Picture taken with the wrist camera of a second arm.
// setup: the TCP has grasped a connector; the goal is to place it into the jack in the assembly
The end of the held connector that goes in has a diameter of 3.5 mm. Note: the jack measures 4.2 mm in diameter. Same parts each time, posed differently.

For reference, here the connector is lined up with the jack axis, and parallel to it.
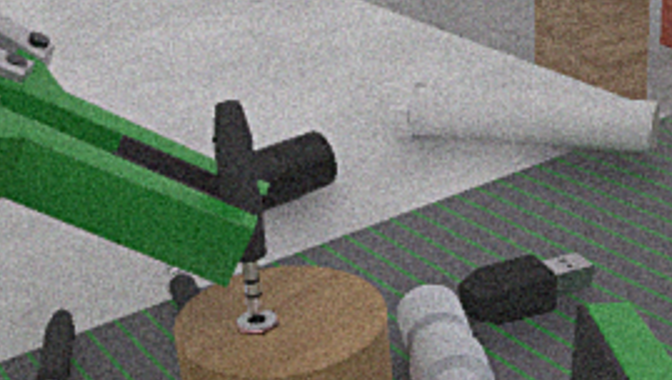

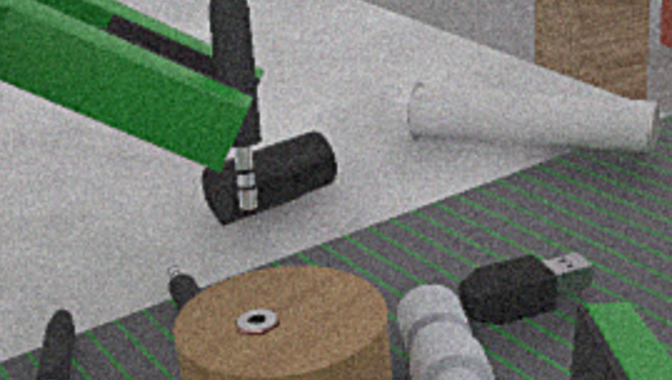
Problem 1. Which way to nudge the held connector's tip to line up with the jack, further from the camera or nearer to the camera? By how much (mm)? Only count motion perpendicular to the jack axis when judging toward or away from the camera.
0 mm
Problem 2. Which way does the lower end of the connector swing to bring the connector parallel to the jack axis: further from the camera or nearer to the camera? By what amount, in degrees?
further, 5.2°
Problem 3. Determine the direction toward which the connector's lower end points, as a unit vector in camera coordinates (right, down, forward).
[0.08, 0.93, 0.36]
